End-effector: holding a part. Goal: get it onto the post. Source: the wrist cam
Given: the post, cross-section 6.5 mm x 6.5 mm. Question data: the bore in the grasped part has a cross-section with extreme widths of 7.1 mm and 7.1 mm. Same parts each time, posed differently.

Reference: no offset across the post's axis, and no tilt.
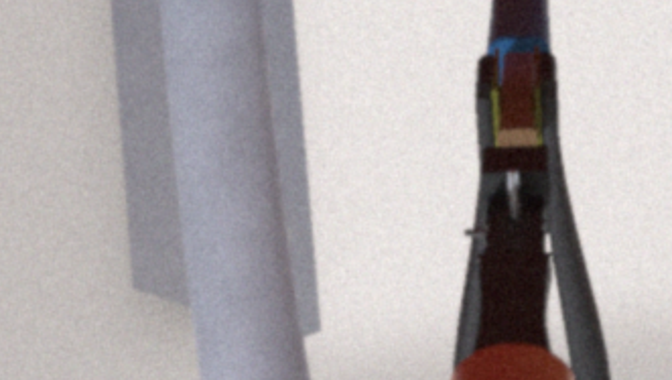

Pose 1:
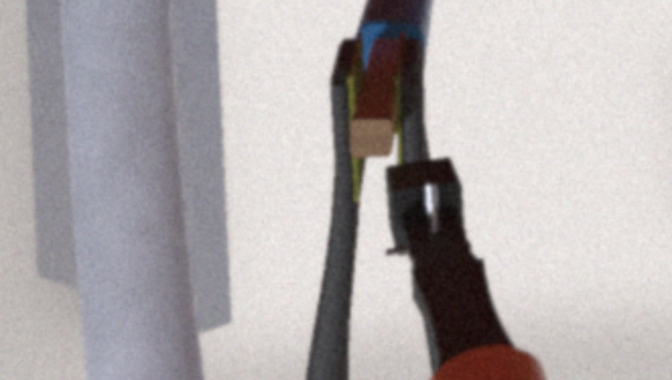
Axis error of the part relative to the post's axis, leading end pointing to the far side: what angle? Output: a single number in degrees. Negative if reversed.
4

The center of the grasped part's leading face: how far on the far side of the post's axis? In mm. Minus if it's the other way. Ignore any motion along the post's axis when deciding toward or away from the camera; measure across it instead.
7.0

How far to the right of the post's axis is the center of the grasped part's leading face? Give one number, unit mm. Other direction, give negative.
8.8

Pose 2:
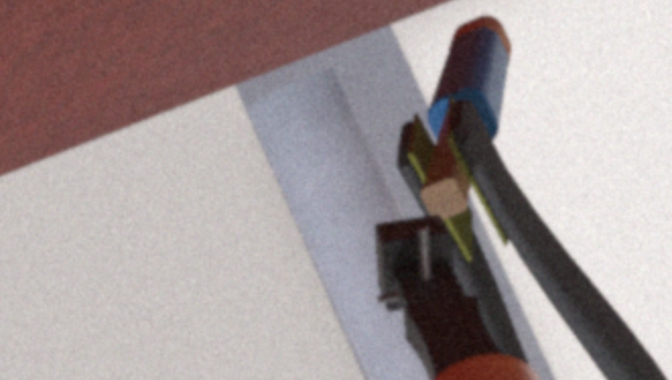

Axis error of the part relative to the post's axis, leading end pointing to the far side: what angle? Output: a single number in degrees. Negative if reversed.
12

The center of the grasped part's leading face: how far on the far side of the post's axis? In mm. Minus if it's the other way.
2.8

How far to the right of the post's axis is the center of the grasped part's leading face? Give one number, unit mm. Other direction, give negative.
-3.3

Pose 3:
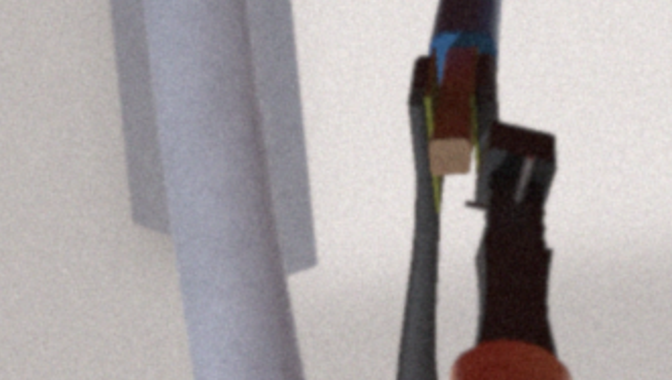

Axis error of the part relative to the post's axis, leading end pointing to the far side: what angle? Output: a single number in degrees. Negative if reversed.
0

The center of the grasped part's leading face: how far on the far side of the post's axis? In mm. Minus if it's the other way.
-3.3

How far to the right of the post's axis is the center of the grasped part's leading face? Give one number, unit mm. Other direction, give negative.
10.5

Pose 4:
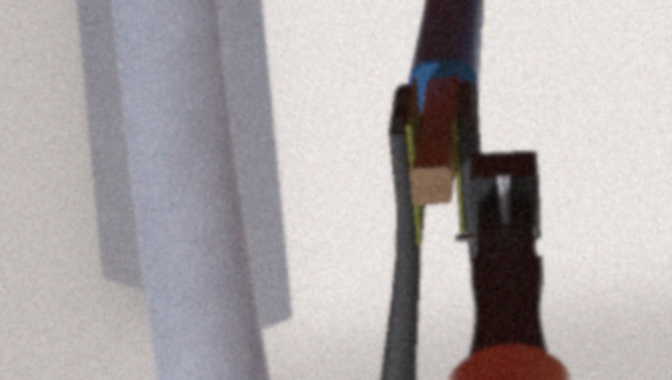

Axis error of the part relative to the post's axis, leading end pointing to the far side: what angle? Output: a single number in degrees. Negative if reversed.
2

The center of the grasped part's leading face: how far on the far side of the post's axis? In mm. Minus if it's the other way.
-1.8

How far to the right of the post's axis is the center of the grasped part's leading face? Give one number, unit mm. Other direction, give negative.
11.6

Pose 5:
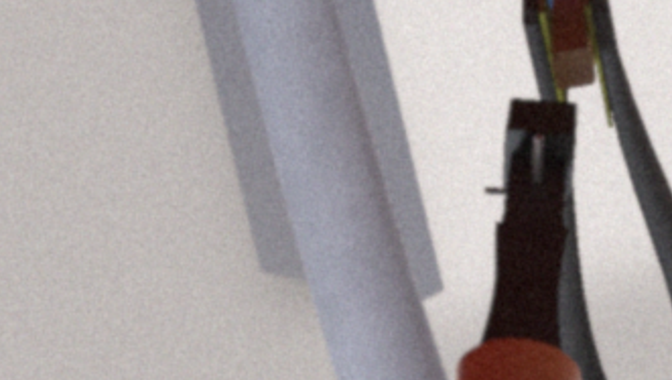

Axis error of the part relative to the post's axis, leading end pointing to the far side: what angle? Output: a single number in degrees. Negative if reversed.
-5

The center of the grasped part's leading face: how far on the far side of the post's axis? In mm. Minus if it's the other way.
7.6

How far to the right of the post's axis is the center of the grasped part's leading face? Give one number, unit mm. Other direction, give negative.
-5.1

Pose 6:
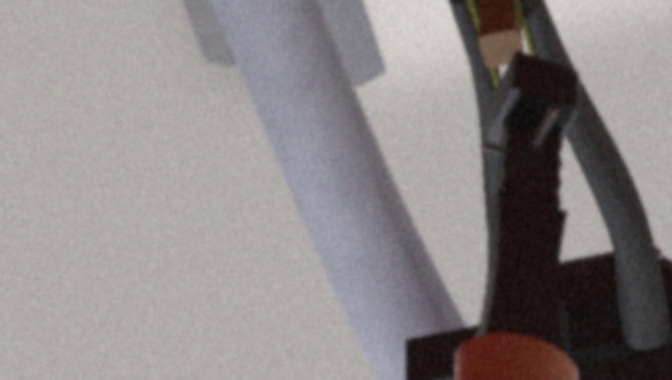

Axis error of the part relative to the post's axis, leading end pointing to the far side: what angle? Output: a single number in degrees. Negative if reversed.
0

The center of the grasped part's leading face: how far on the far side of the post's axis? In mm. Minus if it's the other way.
0.5

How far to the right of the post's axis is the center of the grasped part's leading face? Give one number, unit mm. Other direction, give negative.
4.8

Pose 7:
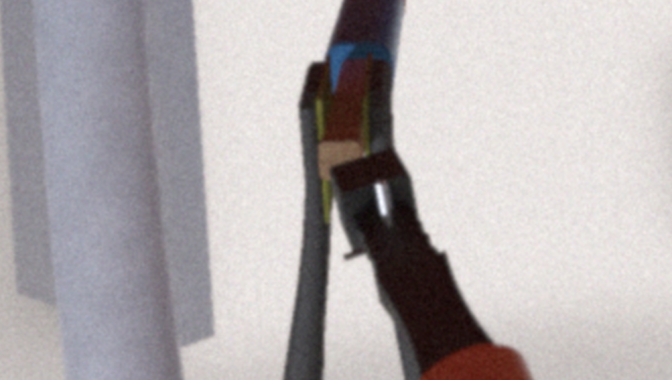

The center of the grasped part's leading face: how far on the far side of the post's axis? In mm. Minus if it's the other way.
0.3

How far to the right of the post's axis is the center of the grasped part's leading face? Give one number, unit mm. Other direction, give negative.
5.0
